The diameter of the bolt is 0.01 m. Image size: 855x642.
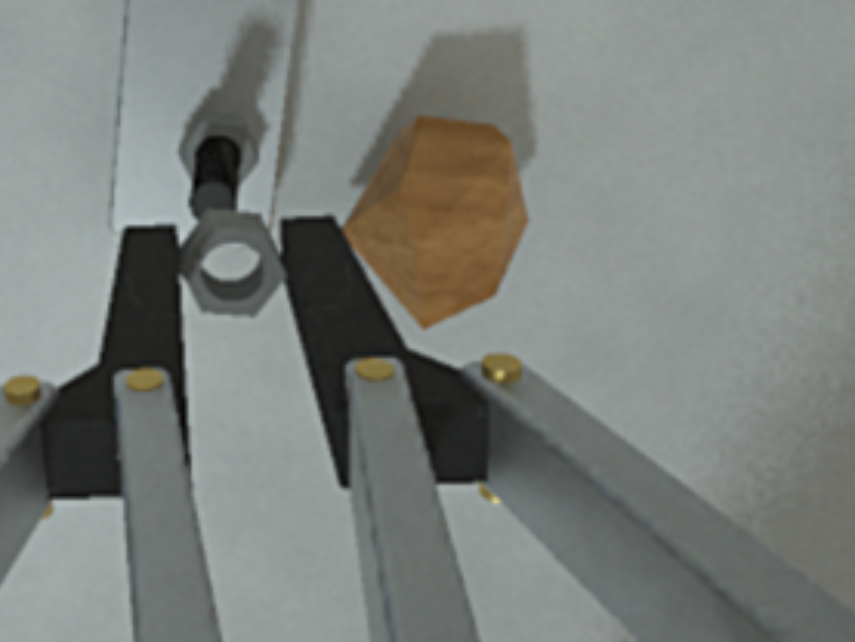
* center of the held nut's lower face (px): (229, 252)
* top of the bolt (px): (212, 205)
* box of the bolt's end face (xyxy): [188, 182, 237, 227]
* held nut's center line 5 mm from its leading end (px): (231, 264)
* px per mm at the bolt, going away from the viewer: 4.7
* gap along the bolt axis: 23 mm
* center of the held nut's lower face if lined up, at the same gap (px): (207, 252)
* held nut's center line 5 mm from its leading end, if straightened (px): (228, 264)
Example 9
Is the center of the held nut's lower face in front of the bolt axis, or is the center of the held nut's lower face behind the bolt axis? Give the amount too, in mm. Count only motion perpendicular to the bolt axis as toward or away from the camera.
1 mm in front
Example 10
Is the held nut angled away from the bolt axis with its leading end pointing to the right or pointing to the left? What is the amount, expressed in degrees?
5° left
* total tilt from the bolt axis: 5°
